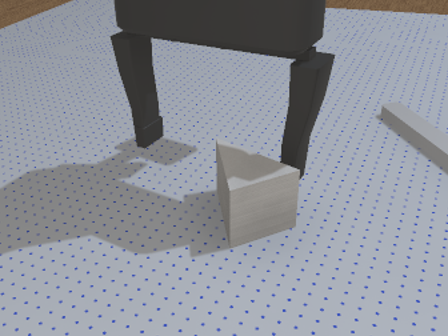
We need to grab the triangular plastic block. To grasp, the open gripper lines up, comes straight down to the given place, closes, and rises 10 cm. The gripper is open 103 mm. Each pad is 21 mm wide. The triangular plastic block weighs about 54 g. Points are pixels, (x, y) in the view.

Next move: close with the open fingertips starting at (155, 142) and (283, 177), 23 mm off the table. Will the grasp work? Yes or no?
No
